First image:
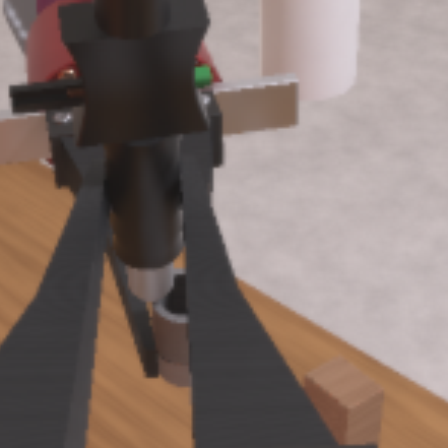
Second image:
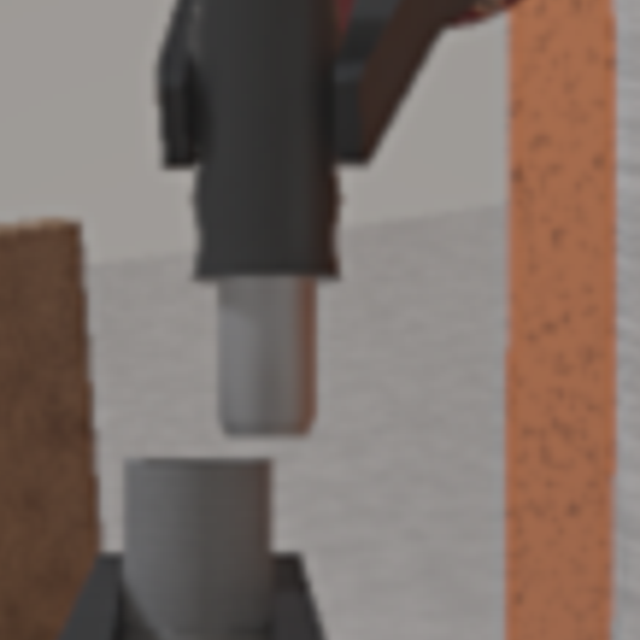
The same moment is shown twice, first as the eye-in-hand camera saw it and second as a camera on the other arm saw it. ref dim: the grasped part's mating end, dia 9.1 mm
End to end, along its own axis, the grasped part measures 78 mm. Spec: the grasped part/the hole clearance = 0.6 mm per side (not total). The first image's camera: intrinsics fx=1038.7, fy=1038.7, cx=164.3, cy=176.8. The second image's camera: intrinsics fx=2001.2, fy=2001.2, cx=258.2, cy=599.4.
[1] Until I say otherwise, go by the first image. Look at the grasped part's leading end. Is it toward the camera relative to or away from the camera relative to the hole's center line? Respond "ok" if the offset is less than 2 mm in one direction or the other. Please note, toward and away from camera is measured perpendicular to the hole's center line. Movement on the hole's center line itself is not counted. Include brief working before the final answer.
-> The first image: leading end at (151,286), hole at (183,294)
The second image: leading end at (266,437), hole at (198,459)
Let g be the gap along the axis, d the offset away from the first image's camera, and s the offset to the right in the first image
s ≈ -6.4 mm
In the first image it looks 1.7 mm out along the axis: 0.6 g + 0.8 d + 0.02 s = 1.7
In the second image it looks 2.0 mm out along the axis: 1.0 g - 0.01 d = 2.0
Solving: g = 2.0 mm, d = 0.8 mm
Answer: ok
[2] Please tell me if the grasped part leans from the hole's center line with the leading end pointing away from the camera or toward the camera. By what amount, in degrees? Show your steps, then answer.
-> If it were straight, the grasped part would be seen about 37° from end-on
It's seen about 37° from end-on
Its rear end leans 37 - 37 = 0°
Answer: 0°
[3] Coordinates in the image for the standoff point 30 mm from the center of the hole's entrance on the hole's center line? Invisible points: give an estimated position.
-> (180,193)
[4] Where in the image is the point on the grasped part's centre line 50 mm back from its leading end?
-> (138,101)
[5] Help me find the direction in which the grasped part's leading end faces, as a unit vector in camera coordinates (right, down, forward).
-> [0.03, 0.68, 0.73]
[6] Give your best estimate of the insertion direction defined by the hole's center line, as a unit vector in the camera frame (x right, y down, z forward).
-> [0.03, 0.68, 0.73]
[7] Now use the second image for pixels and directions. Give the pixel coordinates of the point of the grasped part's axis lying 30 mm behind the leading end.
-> (267,98)
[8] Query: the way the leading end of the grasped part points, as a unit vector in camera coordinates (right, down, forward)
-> [0.00, 1.00, 0.08]
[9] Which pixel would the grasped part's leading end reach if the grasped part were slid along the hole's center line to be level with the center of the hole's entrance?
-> (266,459)
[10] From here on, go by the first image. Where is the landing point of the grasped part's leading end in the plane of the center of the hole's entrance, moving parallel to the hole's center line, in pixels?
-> (151,292)
